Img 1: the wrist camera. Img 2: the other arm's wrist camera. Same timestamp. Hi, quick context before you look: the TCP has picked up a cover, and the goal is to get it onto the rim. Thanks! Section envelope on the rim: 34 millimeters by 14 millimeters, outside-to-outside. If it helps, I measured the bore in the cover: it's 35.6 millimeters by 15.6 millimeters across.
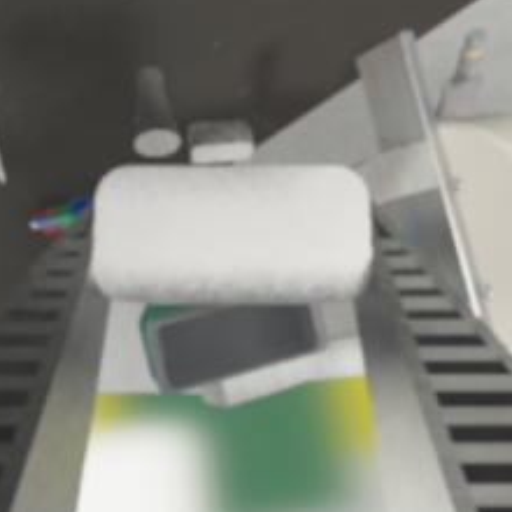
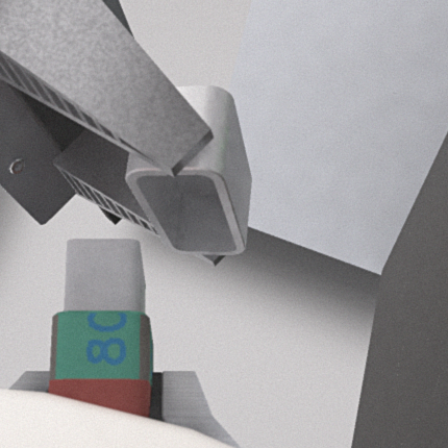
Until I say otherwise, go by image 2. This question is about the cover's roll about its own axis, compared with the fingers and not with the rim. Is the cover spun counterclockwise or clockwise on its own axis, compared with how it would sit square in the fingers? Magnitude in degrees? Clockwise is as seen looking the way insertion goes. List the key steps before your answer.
Across its leading end, its midline runs from [147, 218] to [236, 218]
Square in the fingers, that would run from [147, 218] to [236, 218]
So it's rolled about 0°
Answer: 0°
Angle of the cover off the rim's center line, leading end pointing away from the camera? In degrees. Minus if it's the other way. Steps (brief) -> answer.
Leading end at [191, 218]
10 mm back along its center line: [196, 177]
If it were straight, that would be at [190, 175]
The difference has a component of 1.4 px away from the camera
At about 2.04 px/mm, that's 1.4 / 2.04 = 0.7 mm
Its back end leans asin(0.7 / 10) = 4° that way, so its leading end points towards the camera
Answer: -4
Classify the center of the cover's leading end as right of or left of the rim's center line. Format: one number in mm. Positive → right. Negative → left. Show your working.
Leading end at [191, 218], rim at [110, 265]
Gap along the axis ≈ 10.1 mm
Pushed straight on, it lands at [191, 262]
Its miss has a component of 80.7 px right
Scale that way ≈ 4.69 px/mm
Offset = 80.7 / 4.69 = 17.2 mm
Answer: +17.2
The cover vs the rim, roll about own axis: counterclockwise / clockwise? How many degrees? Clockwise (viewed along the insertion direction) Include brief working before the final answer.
Across its leading end, its midline runs from [147, 218] to [236, 218]
Matched to the rim, that would run from [145, 212] to [236, 223]
So it's rolled about 15° clockwise
Answer: 15° clockwise
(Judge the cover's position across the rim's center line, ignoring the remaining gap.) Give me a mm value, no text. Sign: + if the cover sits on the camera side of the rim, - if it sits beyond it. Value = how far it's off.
2.7
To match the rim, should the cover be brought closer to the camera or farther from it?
Farther
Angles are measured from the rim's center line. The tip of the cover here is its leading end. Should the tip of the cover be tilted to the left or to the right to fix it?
The tip should be tilted to the right.
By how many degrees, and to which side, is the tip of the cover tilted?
7° to the left
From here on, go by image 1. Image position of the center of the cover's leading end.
[232, 246]
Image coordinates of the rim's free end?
[238, 337]
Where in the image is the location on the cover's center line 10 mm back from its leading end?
[232, 239]
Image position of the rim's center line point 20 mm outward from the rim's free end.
[252, 356]
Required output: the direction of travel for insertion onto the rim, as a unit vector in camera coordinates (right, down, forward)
[-0.10, 0.07, 0.99]
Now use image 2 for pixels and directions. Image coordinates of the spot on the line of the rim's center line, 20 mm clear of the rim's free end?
[112, 180]
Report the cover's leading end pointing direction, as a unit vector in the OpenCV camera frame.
[-0.13, 0.94, -0.32]
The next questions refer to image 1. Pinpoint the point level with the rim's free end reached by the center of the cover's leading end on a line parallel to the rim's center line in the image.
[226, 247]
